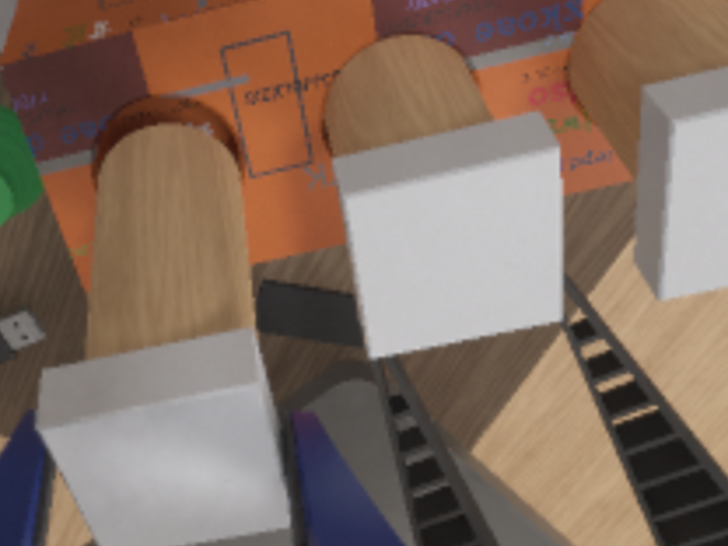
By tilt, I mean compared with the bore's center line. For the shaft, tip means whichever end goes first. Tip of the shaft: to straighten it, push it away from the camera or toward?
Away
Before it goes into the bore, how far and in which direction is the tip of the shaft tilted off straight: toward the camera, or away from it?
4° toward the camera
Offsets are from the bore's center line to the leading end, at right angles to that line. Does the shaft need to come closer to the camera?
Yes.
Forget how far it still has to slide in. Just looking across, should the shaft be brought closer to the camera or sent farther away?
closer
